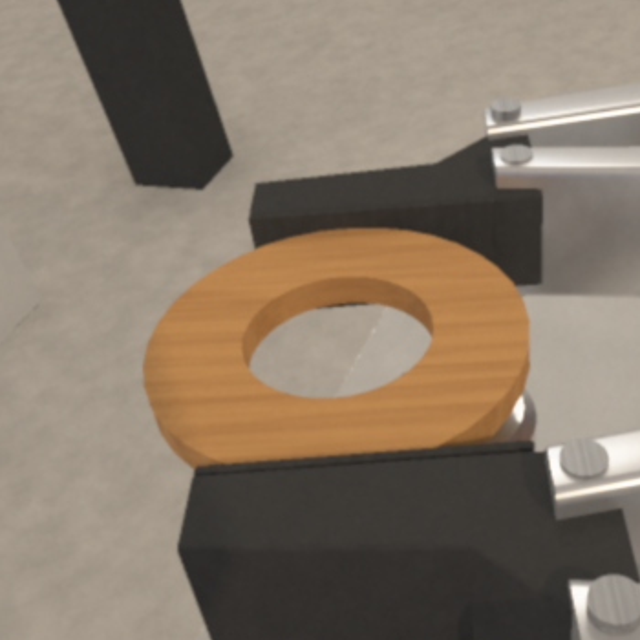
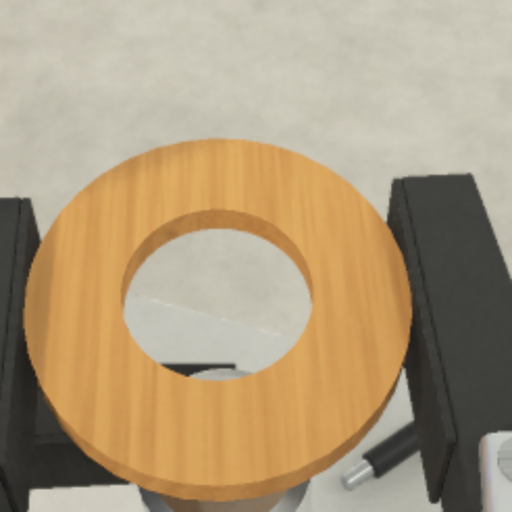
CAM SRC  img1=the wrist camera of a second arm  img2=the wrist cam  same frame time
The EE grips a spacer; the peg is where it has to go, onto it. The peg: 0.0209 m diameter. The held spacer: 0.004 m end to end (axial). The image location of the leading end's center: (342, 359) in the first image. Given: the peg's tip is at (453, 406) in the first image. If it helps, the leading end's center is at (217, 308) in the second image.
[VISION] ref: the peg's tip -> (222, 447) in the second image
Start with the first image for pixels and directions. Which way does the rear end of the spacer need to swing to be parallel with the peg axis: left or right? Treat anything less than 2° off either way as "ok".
ok
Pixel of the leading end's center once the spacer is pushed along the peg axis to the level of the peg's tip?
(349, 409)
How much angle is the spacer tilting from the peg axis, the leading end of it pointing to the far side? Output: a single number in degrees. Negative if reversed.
-2
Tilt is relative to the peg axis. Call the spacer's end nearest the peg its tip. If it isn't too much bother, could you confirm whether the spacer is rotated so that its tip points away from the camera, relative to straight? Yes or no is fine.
No
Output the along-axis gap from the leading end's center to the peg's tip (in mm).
8.5
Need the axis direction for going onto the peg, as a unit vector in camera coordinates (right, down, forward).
[0.03, 0.76, 0.65]
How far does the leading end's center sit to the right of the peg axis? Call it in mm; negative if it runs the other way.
-12.9
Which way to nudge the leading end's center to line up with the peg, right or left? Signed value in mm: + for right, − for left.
12.9
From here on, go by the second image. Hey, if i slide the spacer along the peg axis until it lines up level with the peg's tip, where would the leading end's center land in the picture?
(221, 342)
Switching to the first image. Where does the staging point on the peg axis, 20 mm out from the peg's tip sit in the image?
(448, 279)
